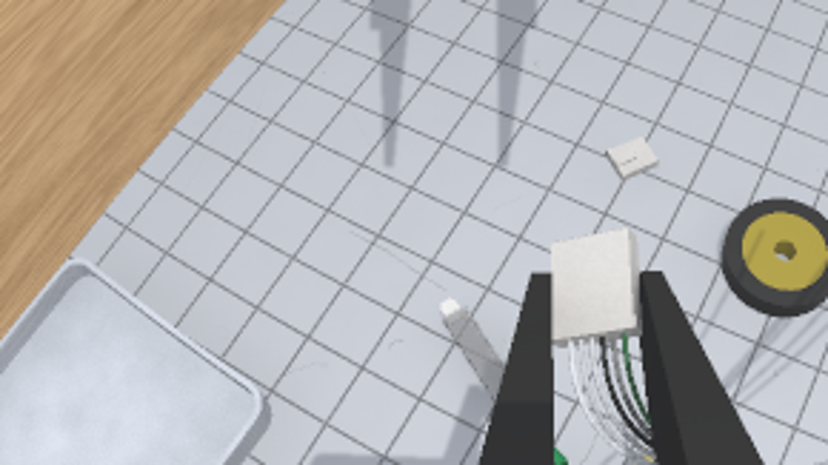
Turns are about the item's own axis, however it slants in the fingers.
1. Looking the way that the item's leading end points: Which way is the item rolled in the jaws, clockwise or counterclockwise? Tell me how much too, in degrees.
25° counterclockwise

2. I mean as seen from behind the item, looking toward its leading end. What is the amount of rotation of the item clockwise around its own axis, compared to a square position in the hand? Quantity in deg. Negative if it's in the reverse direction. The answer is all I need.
-25

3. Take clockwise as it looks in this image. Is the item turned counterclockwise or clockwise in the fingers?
Counterclockwise

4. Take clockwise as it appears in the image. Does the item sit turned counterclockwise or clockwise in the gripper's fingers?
Counterclockwise
